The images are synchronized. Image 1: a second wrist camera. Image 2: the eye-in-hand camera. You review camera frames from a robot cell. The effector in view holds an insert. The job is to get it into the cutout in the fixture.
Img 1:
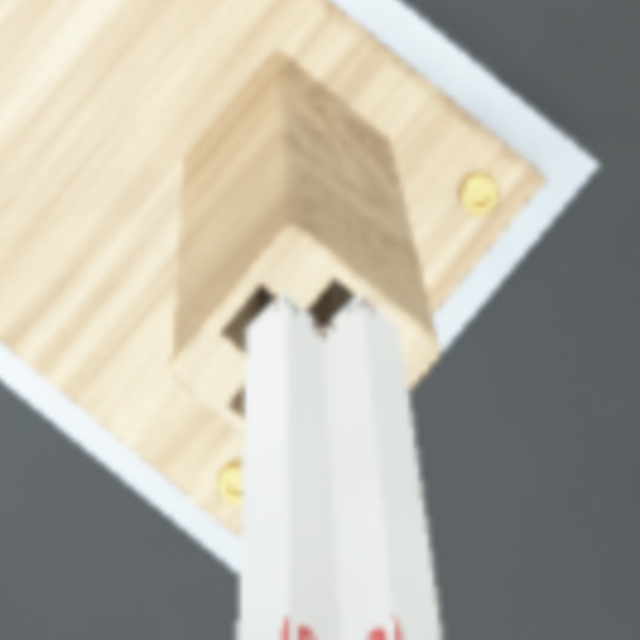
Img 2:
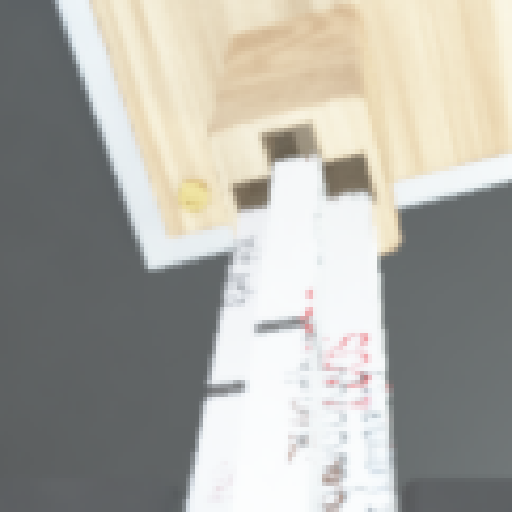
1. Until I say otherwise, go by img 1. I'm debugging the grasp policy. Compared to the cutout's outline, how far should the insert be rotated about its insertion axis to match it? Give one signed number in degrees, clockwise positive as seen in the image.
-5°

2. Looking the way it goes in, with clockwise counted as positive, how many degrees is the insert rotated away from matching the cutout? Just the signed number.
+5

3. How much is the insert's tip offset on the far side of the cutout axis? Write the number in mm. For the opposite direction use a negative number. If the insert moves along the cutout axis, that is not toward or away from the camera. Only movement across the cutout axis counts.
-1.3

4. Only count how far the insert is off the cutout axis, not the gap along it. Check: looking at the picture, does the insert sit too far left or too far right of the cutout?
Too far right

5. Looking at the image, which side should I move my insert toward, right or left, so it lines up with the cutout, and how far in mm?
Left, 1.5 mm

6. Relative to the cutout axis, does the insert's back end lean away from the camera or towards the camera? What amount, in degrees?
away, 1°
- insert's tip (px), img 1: (323, 361)
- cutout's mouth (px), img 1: (305, 361)
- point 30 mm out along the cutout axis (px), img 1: (328, 611)
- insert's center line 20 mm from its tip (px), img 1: (331, 522)
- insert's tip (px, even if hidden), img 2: (307, 220)
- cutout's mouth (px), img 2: (304, 194)
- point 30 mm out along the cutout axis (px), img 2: (298, 312)
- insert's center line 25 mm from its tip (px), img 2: (303, 311)
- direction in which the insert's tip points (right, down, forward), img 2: [0.00, -0.49, 0.87]
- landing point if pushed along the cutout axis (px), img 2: (308, 212)
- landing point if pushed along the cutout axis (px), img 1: (321, 345)

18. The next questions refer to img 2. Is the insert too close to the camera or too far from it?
Too far

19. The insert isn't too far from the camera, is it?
Yes, it is.
